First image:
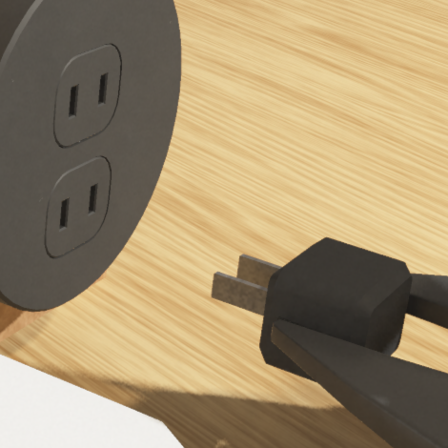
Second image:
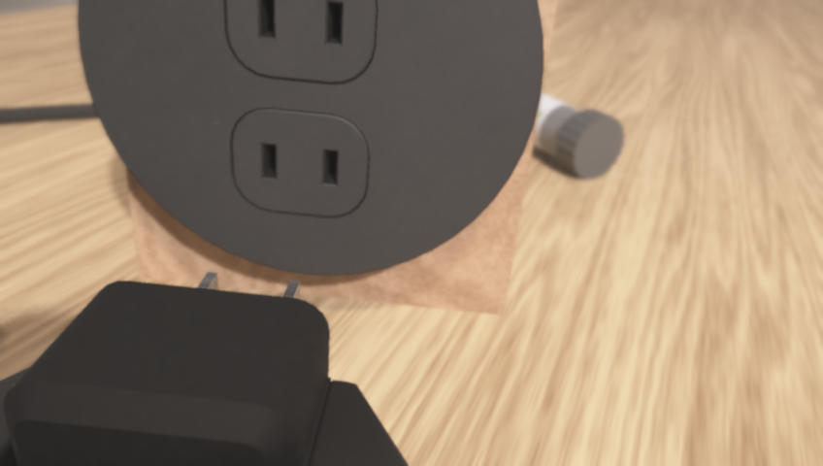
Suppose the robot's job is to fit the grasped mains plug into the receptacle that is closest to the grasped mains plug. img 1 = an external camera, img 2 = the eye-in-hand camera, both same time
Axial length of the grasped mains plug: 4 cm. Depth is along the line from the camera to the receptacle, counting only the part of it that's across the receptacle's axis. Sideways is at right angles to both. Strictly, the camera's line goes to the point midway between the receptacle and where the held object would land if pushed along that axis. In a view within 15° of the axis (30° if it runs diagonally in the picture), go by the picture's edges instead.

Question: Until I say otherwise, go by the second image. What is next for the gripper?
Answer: Shift the grasped mains plug 4.0 mm to the left and 4.1 mm nearer to the camera. Then slide it straight in.
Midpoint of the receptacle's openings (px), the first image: [78, 207]
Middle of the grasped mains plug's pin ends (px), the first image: [226, 274]
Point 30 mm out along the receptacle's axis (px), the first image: [184, 242]
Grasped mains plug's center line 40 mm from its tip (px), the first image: [384, 329]
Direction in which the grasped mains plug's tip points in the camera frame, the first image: [-0.84, -0.28, 0.46]
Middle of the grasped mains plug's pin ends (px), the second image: [254, 292]
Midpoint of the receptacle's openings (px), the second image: [299, 165]
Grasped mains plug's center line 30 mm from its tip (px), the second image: [183, 429]
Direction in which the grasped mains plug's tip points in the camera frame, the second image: [0.06, -0.45, 0.89]
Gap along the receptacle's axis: 40.8 mm
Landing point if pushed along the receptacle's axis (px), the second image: [308, 190]
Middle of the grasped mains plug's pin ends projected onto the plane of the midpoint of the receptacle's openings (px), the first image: [81, 224]
